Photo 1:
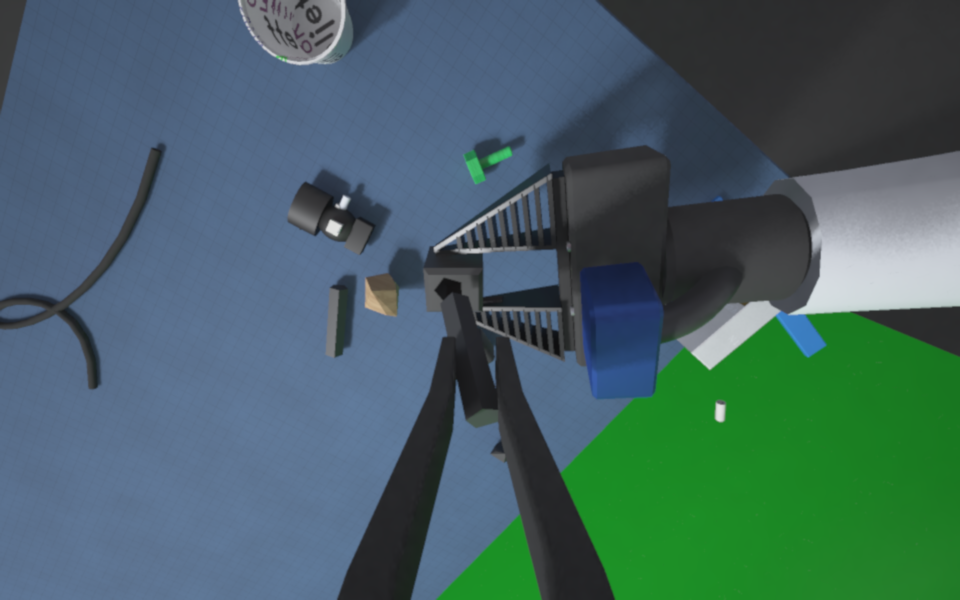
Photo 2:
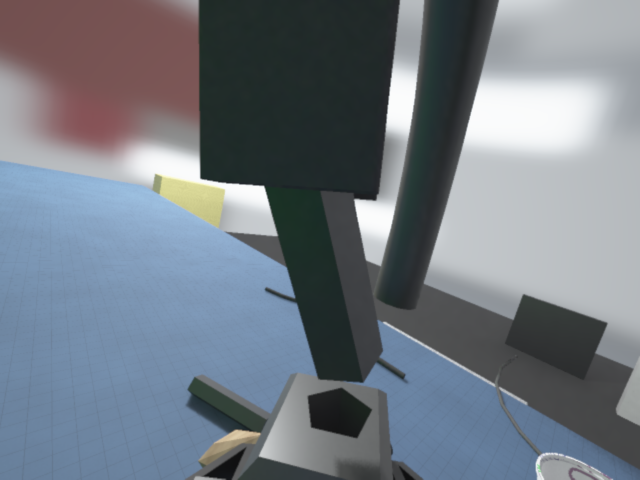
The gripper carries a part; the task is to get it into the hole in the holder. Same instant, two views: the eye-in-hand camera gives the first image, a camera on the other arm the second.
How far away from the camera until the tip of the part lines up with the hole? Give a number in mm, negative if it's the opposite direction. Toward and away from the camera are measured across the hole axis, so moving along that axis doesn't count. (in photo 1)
+1.4
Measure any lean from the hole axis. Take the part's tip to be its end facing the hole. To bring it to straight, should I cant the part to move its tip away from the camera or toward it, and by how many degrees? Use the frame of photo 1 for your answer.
Tip away from the camera, 14°
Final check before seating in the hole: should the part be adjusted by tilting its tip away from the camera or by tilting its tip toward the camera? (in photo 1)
It should be adjusted by tilting its tip 14° away from the camera.
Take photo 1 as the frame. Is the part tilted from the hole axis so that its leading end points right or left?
left
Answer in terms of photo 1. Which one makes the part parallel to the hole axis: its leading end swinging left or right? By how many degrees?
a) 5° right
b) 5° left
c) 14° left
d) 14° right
d
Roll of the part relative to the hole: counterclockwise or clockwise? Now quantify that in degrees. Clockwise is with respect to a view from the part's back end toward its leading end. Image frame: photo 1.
8° clockwise
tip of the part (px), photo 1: (455, 302)
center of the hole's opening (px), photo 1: (449, 290)
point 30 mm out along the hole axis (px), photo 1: (445, 323)
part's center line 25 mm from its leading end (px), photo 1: (465, 344)
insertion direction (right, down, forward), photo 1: [-0.01, -0.49, 0.87]
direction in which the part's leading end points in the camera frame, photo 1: [-0.22, -0.69, 0.69]
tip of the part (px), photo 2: (347, 357)
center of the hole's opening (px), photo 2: (337, 410)
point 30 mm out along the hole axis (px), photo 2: (351, 273)
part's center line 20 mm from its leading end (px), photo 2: (324, 263)
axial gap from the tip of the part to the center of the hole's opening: 14.2 mm
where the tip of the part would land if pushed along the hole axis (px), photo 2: (340, 424)
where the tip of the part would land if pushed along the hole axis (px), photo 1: (456, 288)
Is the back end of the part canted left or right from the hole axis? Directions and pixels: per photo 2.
left
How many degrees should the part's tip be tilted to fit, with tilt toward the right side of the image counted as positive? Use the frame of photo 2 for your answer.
-16°
